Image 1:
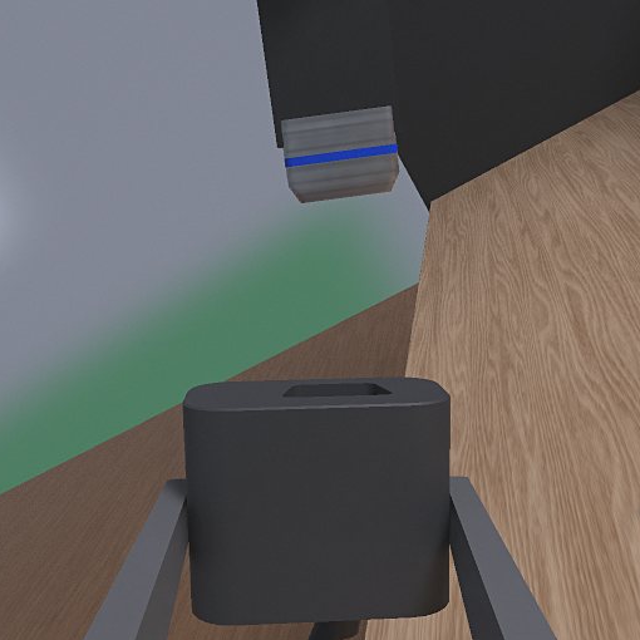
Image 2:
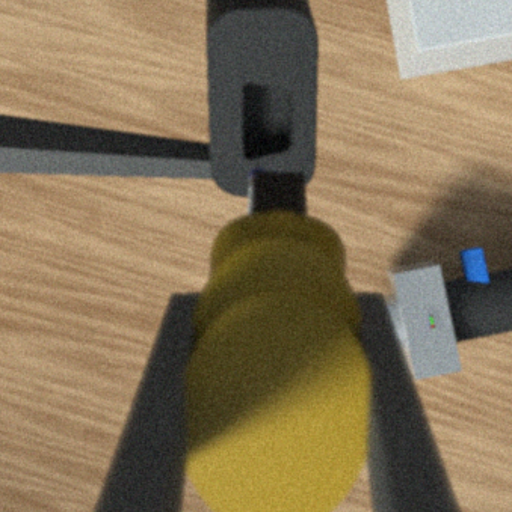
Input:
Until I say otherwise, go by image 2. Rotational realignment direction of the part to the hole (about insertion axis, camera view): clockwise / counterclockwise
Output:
counterclockwise
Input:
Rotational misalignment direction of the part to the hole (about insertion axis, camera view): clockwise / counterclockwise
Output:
clockwise
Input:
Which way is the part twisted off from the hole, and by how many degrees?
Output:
Clockwise, 3°
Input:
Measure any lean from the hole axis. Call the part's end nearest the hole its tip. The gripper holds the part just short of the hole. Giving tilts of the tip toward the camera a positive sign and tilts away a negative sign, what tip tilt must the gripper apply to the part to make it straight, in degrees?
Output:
+7°
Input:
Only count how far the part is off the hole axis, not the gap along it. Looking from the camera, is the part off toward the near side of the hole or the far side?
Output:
Far side
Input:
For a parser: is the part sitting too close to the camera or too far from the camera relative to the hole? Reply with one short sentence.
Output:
It is too far from the camera.
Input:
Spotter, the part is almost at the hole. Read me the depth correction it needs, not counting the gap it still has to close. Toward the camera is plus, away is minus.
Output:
+1.5 mm
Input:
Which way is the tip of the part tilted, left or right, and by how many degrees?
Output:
Right, 3 degrees
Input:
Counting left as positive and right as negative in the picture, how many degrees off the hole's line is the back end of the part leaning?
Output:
3°
